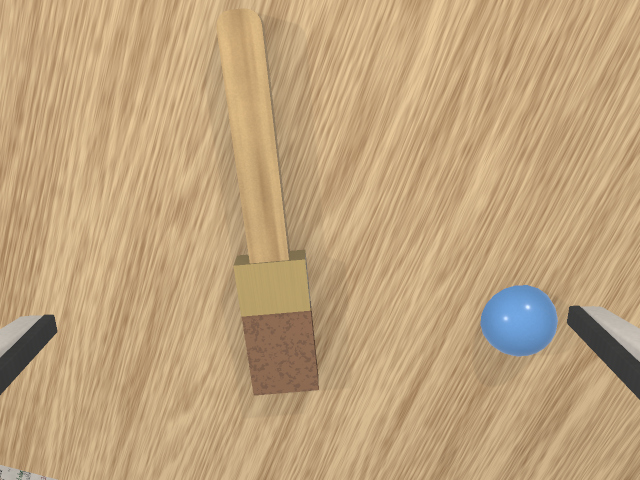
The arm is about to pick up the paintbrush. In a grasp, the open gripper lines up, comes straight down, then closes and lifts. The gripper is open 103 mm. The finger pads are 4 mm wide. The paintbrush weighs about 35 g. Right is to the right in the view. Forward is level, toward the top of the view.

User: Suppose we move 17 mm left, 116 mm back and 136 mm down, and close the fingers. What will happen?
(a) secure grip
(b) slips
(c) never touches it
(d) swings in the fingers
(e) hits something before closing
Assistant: c

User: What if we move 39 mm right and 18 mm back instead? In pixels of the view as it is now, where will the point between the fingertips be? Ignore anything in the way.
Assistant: (493, 390)

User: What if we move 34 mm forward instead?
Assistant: (312, 150)

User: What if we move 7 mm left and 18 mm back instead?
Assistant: (281, 393)

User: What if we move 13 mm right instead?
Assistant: (377, 317)

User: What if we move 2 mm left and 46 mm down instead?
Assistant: (306, 241)

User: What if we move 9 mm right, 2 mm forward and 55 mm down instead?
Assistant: (341, 225)

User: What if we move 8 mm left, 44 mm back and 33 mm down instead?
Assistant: (286, 400)
